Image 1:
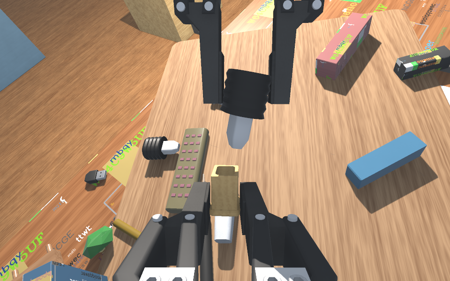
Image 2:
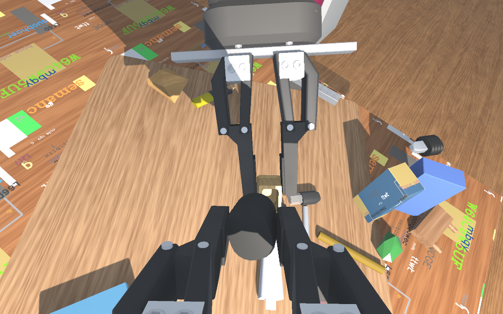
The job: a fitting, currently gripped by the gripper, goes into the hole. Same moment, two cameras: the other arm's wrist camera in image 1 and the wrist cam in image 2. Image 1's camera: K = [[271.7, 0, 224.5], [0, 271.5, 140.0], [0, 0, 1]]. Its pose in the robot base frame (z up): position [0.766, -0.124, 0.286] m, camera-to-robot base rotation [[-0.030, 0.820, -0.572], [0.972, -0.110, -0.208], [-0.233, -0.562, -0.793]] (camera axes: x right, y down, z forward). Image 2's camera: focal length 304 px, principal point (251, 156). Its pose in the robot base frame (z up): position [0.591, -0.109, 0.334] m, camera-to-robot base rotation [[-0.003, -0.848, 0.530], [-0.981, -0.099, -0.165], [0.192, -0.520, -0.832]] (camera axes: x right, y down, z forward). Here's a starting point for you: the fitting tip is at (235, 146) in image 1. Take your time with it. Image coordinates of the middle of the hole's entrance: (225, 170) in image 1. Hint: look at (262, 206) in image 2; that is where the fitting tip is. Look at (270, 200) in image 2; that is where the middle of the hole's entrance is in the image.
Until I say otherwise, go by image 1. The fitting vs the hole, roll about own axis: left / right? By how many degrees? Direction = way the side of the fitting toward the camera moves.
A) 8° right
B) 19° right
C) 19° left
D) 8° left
B

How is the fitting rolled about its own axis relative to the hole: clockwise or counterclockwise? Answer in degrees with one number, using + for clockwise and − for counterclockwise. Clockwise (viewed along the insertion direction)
-19

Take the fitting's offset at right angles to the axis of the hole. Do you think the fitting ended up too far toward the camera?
Yes

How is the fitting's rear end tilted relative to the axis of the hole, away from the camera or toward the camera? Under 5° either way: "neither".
neither

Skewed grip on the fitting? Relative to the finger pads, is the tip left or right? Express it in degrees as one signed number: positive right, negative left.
-10

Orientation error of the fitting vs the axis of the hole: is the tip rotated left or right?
left

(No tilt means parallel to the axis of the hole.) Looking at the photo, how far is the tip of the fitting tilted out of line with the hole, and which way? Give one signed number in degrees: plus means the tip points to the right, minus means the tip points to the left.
-10°

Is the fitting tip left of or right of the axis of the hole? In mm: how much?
6.0 mm right

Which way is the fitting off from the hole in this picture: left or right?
right

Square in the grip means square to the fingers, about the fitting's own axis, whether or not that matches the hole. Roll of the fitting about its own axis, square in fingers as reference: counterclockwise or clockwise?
counterclockwise
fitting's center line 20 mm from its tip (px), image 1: (241, 115)
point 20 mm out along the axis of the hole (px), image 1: (225, 140)
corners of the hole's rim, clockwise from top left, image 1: (217, 165), (235, 166), (234, 175), (214, 174)
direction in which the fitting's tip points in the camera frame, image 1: [-0.18, 0.96, 0.22]
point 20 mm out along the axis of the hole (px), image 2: (271, 210)
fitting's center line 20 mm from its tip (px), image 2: (257, 217)
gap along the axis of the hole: 16.2 mm
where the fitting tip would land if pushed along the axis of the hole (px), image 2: (261, 198)
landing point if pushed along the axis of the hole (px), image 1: (234, 171)

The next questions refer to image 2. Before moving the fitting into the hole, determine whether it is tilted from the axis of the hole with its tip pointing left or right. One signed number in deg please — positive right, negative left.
10

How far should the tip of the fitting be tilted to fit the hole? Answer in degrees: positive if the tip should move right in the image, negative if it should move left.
-10°
